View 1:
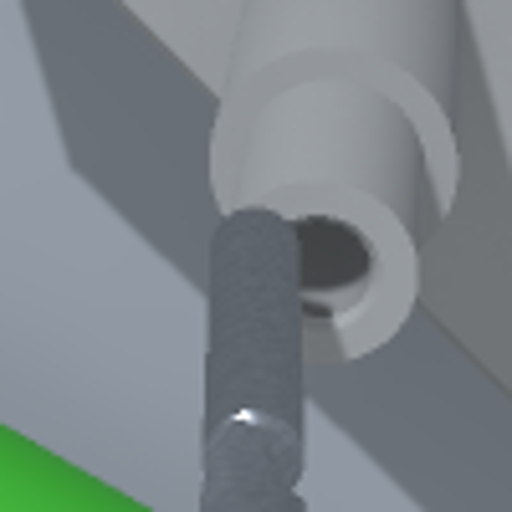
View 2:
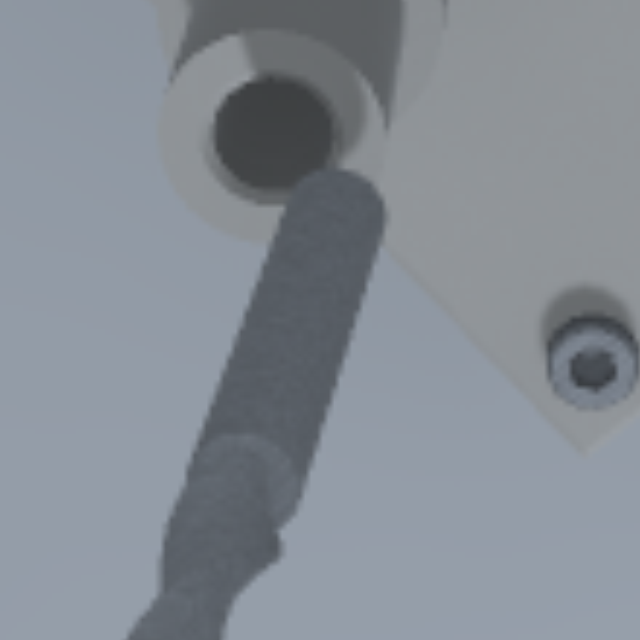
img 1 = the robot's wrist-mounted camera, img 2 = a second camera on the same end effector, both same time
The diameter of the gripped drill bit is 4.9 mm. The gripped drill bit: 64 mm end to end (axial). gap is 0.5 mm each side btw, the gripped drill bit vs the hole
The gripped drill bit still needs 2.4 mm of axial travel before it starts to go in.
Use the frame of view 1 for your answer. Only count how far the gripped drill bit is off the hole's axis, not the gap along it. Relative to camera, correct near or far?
Far
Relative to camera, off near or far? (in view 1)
Near
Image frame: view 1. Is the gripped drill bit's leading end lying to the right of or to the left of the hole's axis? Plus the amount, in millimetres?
Left, 4 mm
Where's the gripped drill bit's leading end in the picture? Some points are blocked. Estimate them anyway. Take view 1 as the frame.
[254, 245]
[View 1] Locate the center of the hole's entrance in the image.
[319, 273]
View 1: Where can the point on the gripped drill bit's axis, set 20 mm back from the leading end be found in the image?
[254, 388]
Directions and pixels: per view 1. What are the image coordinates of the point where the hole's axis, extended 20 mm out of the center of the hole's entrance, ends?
[298, 423]
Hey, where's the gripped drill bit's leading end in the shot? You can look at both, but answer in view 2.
[337, 210]
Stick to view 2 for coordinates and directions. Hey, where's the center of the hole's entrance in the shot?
[272, 139]
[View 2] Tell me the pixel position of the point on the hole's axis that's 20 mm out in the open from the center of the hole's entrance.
[232, 307]
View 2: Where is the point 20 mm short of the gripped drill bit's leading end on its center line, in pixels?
[274, 395]
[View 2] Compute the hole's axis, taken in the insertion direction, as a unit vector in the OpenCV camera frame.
[0.03, -0.45, 0.89]
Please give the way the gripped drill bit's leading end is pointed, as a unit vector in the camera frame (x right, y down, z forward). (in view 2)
[0.10, -0.47, 0.88]
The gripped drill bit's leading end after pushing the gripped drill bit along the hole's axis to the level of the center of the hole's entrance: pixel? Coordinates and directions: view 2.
[341, 191]
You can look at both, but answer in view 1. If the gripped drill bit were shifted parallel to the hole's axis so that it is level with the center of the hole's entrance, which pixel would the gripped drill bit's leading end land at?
[257, 229]
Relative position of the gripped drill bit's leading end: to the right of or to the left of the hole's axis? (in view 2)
Right
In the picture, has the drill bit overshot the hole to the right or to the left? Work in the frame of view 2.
It has overshot to the right.
